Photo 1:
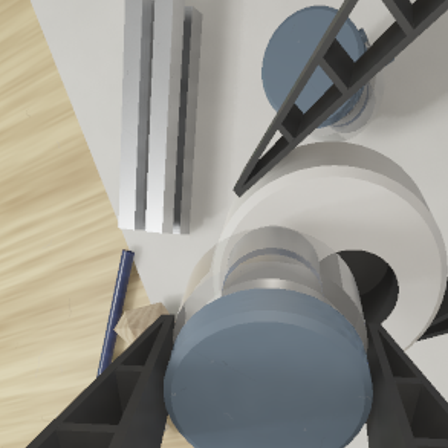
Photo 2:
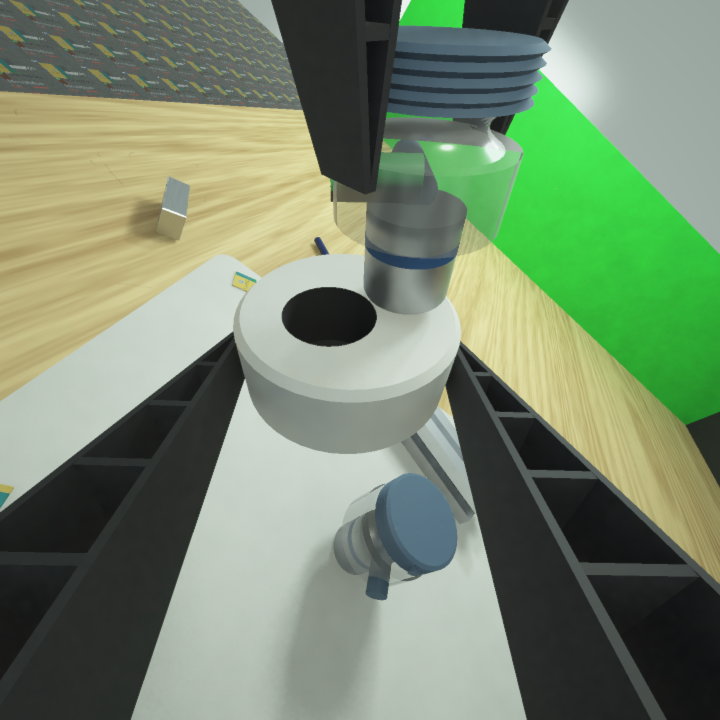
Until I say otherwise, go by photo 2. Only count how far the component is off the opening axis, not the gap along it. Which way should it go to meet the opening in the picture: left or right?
Left
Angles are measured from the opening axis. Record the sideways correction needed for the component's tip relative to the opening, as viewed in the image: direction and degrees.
Left, 2°
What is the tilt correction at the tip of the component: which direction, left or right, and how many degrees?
Left, 2°
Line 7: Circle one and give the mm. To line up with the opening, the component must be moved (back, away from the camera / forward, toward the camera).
Forward, toward the camera, 12 mm
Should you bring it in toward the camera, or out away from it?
In toward the camera
